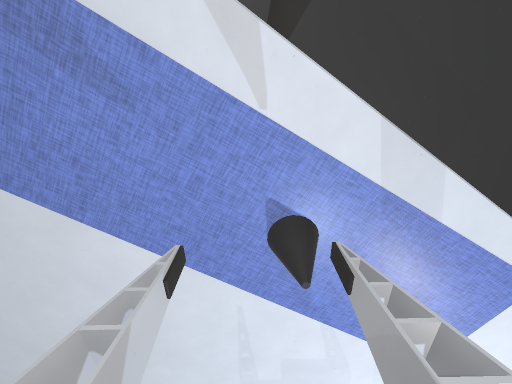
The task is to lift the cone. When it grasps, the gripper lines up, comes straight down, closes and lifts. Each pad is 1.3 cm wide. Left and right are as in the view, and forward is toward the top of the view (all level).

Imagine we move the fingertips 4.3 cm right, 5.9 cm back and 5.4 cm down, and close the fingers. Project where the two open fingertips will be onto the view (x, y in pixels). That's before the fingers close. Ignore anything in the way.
[253, 266] and [349, 264]

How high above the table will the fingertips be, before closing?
4.9 cm

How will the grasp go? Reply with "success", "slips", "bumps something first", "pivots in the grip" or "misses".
success
